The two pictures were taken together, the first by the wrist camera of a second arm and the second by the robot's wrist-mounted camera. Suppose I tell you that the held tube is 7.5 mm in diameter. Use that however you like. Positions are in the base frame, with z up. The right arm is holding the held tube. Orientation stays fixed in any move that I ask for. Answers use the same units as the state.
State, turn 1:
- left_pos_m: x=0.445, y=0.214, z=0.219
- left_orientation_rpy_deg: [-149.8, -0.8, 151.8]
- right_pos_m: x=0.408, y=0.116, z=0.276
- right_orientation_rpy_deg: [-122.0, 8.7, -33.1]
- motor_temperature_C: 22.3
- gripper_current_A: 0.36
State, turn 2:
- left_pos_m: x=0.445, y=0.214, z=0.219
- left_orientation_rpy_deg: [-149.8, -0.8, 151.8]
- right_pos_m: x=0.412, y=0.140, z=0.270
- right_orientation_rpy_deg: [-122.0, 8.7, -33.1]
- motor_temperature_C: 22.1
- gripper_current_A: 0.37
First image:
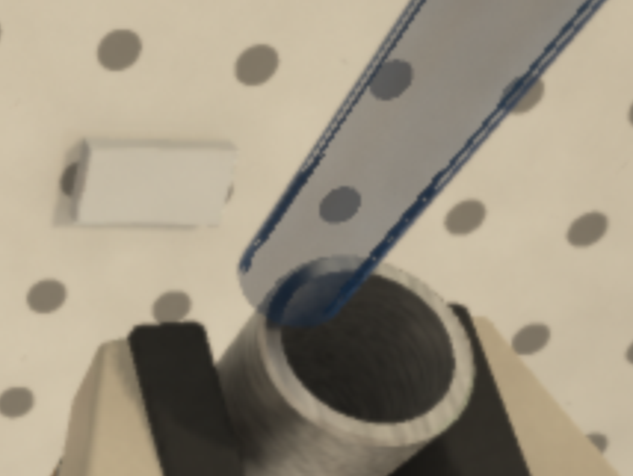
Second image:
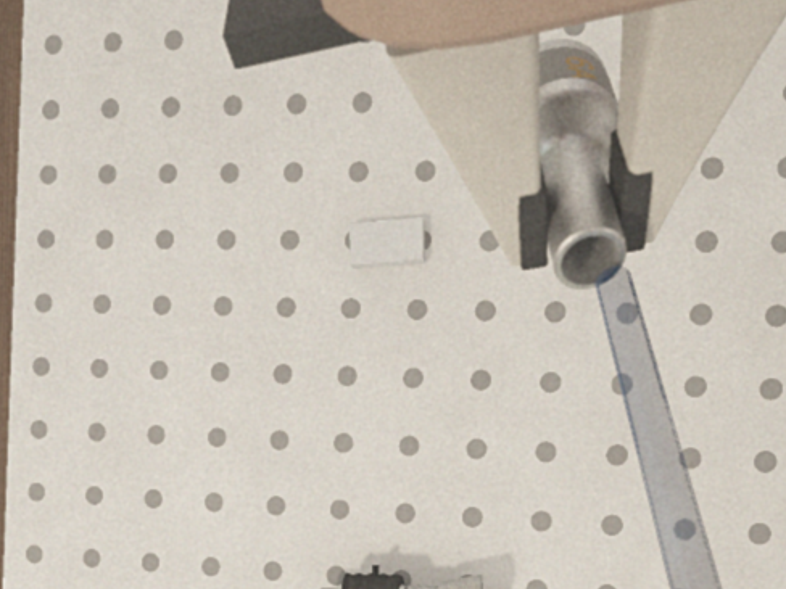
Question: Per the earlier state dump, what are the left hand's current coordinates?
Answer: x=0.445, y=0.214, z=0.219

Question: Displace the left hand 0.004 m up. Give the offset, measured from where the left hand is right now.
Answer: x=0.000, y=0.000, z=0.004
